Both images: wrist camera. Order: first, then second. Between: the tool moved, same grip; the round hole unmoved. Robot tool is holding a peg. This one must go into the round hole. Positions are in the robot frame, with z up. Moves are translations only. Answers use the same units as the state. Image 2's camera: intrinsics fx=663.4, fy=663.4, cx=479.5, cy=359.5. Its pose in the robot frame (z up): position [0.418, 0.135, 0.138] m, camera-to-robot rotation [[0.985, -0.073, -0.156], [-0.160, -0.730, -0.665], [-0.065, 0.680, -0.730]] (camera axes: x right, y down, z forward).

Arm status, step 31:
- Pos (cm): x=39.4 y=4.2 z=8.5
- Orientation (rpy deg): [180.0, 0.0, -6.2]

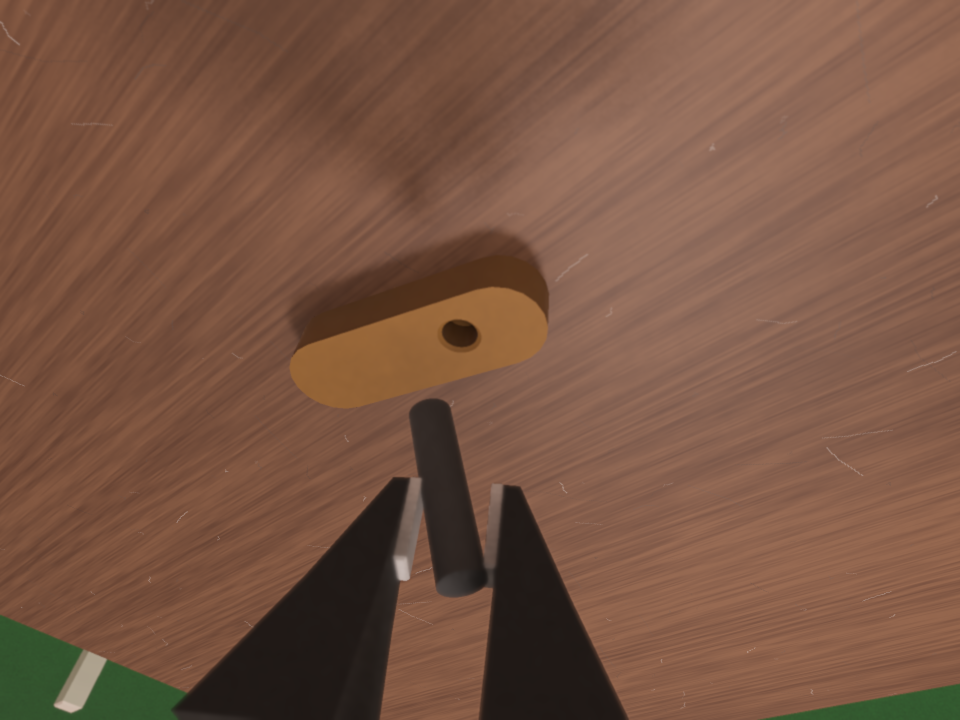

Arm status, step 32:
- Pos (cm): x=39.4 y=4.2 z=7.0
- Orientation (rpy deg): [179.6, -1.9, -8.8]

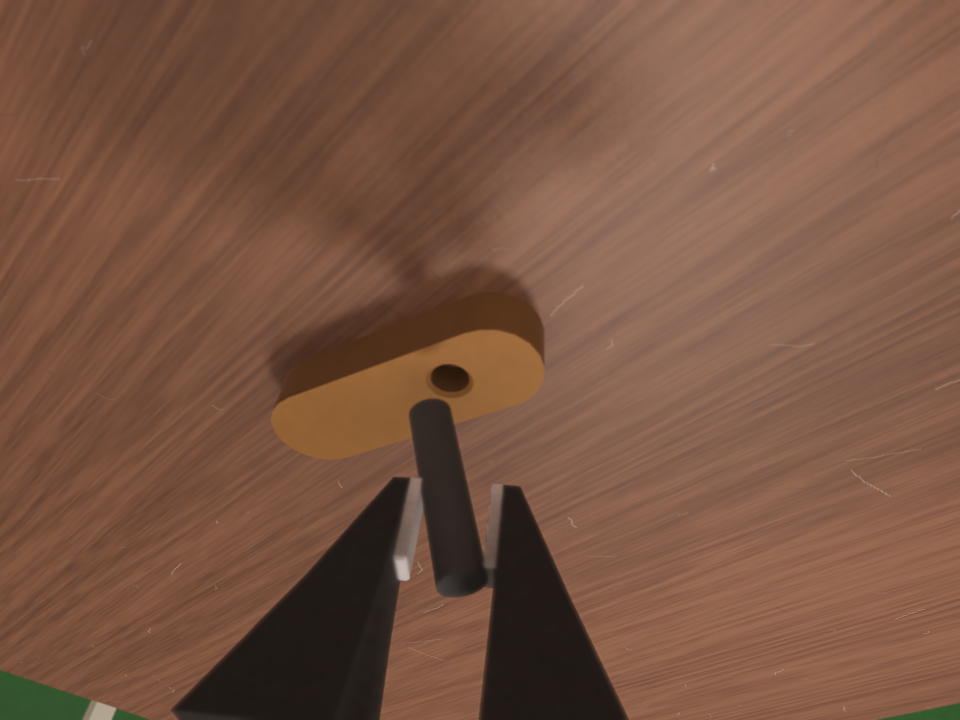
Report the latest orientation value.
[179.6, -1.9, -8.8]

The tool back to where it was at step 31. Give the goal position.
x=39.4 y=4.2 z=8.5
